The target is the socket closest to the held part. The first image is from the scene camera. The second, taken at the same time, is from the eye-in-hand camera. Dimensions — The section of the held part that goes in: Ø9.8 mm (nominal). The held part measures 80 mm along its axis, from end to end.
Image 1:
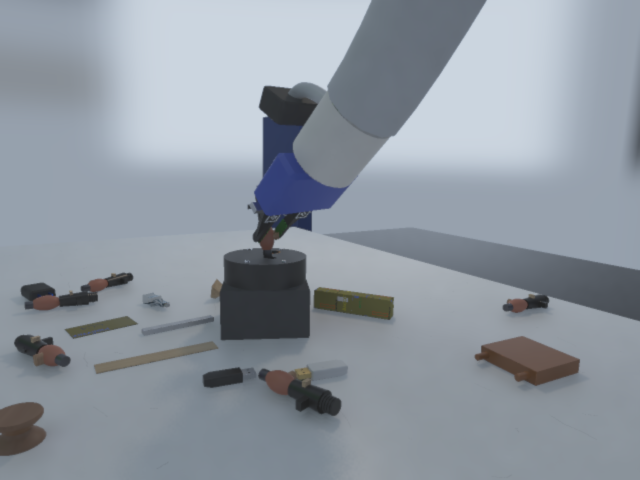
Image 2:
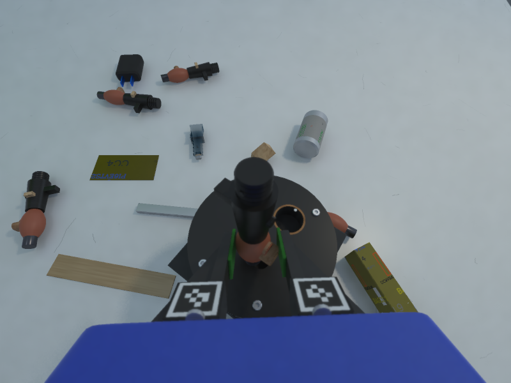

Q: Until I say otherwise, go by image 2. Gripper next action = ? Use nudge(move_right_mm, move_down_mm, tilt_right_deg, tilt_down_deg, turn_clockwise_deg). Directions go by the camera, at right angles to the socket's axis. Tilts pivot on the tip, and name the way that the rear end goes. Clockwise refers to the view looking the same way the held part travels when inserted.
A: nudge(4.9, 1.1, 0, 7, 0)
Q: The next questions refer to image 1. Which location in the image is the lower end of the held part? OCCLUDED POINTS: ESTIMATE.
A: (267, 257)
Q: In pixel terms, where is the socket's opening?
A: (272, 257)
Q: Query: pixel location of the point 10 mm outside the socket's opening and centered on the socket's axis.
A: (272, 249)
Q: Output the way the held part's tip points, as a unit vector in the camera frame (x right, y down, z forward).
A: [0.07, 0.99, 0.09]
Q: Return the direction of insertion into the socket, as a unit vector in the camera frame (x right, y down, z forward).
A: [-0.02, 0.98, 0.18]
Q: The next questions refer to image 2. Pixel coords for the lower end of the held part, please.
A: (252, 258)
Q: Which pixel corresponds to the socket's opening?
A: (260, 260)
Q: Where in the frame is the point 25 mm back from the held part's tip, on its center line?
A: (253, 240)
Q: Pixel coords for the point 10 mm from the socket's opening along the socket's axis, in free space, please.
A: (261, 256)
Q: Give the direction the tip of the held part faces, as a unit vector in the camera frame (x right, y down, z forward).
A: [-0.03, 0.58, 0.81]
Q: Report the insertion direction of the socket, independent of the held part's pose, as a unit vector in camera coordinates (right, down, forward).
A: [-0.03, 0.48, 0.88]
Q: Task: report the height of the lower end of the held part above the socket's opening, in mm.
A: 0.7 mm
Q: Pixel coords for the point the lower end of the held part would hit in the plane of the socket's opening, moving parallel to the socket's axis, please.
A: (252, 258)
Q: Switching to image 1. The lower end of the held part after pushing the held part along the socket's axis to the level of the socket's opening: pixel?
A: (267, 258)
